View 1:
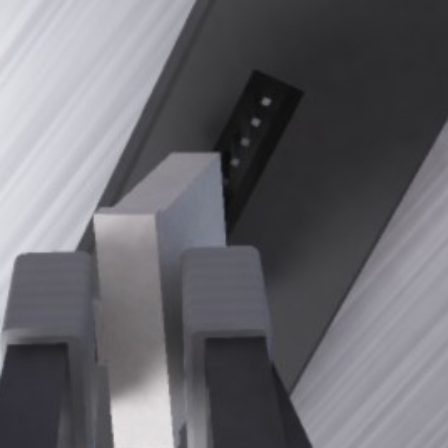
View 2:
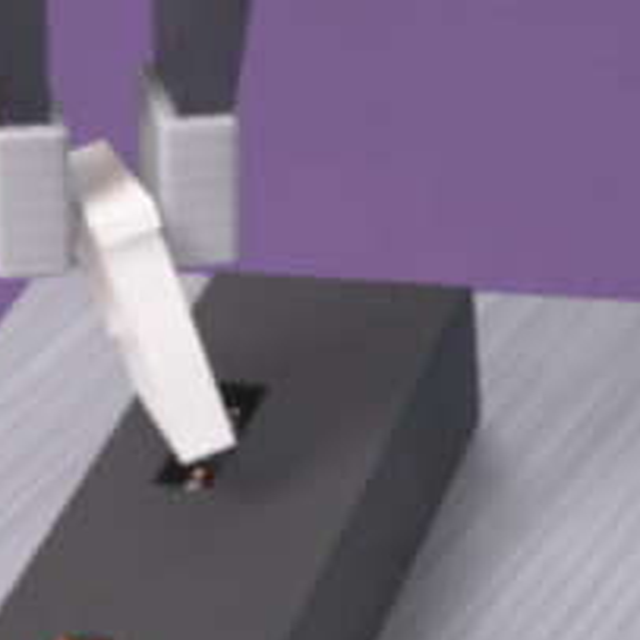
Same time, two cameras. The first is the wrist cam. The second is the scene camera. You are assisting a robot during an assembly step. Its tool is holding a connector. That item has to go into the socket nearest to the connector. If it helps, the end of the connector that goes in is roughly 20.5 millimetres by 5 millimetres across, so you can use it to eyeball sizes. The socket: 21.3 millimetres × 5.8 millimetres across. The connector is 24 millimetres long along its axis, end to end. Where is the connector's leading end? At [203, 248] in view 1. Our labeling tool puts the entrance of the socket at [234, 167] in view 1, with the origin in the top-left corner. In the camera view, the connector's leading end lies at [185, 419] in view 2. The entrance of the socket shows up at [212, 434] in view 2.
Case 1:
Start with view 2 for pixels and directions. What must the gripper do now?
Swing the connector's tail end 13° right and 5° closer to the camera, pivoting on its leading end. Roll it 30° clockwise, as seen from its tail end. Move the connector 2 mm right and 7 mm farther from the camera. Then slide it straight in.

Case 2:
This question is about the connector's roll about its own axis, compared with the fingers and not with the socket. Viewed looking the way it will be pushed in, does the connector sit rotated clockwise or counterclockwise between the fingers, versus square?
counterclockwise

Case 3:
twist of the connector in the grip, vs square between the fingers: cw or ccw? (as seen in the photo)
ccw

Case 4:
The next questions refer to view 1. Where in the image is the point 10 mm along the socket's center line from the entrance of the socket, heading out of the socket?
[233, 205]

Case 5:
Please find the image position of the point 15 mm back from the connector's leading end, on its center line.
[163, 298]

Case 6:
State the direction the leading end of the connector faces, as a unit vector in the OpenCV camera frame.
[0.26, -0.24, 0.93]

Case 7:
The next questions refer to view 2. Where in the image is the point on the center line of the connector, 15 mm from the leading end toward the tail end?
[133, 274]

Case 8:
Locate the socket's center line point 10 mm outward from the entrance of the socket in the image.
[202, 339]

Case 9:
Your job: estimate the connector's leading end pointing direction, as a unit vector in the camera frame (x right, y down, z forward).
[0.24, 0.84, 0.49]

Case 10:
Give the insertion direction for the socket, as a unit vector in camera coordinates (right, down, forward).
[0.01, 0.84, 0.54]

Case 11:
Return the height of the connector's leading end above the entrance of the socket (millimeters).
6

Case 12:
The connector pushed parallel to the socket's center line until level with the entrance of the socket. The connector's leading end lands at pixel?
[190, 471]

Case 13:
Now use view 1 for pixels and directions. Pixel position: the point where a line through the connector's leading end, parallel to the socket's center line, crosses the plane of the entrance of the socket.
[205, 226]

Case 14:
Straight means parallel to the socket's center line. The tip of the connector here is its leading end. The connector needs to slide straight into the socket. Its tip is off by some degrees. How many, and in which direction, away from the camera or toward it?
6 degrees, away from the camera.

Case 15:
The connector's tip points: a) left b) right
b

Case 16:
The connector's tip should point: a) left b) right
a
